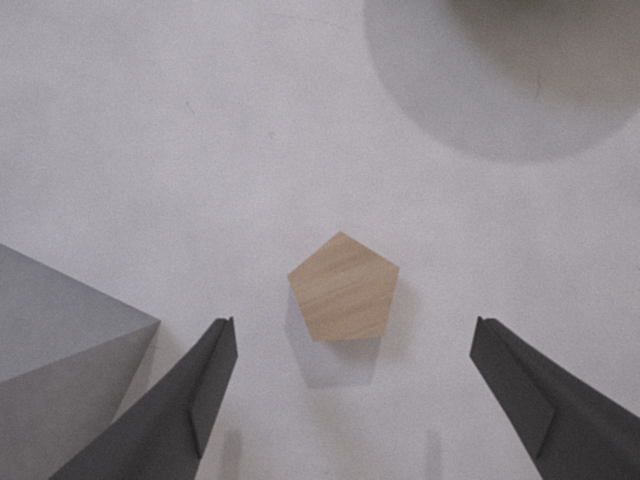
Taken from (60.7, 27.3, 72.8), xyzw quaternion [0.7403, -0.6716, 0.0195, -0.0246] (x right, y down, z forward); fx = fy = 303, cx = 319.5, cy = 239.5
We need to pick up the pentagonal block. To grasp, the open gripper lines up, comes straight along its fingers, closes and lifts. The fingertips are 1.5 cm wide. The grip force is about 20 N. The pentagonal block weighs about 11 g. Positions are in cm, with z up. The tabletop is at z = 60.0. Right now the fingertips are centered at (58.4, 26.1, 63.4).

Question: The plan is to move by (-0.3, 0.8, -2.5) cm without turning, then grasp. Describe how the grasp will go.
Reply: It's held firmly, and lifts cleanly.

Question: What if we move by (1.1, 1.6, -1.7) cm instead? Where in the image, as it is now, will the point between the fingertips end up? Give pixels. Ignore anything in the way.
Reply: (308, 288)
